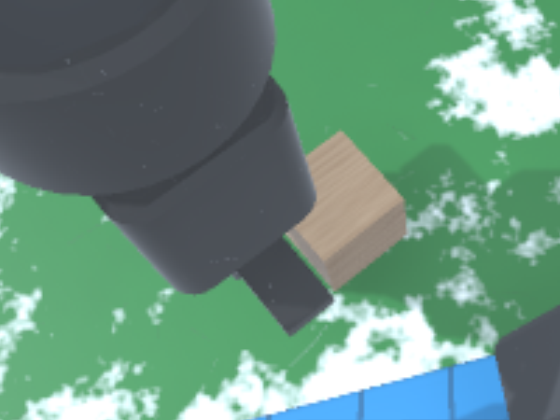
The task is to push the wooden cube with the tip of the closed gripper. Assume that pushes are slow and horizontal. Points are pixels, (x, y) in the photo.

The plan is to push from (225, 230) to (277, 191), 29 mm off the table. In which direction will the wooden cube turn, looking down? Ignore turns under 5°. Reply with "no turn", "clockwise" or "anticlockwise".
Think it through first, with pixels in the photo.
In the photo, it goes mostly right.
The center of mass is at (337, 212). Projected to the push's height, it's at (334, 199).
The push's line passes above the center of mass.
Pushing right, above the center of mass, turns it clockwise.
Answer: clockwise
